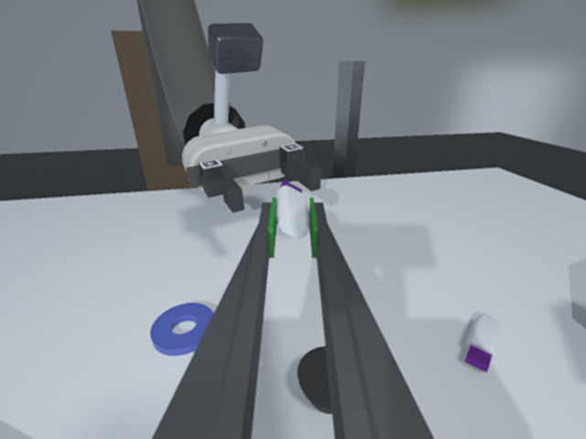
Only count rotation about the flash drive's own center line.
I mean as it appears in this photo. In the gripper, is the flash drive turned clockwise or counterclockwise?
Clockwise
